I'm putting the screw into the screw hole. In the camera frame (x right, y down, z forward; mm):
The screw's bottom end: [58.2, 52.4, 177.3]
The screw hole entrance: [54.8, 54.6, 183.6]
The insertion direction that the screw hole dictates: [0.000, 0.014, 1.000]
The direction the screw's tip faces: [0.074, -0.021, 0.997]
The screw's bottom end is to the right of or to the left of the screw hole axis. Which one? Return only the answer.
right

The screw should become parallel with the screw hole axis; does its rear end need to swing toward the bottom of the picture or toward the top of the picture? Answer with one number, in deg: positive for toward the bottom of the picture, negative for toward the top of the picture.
-2

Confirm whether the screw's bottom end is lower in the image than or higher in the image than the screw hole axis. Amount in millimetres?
2.1 mm higher

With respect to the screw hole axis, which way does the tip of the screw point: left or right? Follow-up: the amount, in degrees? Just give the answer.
4 degrees right
